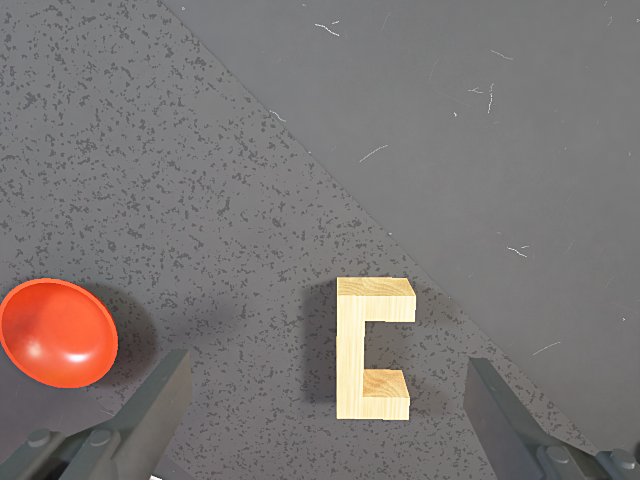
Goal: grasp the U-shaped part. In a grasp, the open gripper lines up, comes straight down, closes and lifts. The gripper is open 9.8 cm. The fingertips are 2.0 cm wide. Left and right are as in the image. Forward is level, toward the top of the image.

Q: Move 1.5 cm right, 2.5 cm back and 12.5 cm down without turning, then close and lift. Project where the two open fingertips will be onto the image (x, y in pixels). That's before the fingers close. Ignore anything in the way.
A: (279, 299) and (425, 303)

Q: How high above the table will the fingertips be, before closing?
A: 2.2 cm

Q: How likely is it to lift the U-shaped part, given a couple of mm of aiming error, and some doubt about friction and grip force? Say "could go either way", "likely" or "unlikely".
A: likely

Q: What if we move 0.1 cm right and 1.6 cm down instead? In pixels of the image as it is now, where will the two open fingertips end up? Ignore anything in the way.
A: (207, 350) and (455, 357)

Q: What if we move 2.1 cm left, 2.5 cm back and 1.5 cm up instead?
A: (121, 462) and (409, 473)

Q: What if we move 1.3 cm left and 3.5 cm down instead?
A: (189, 327) and (410, 334)

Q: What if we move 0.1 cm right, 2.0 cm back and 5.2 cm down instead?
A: (231, 349) and (429, 354)
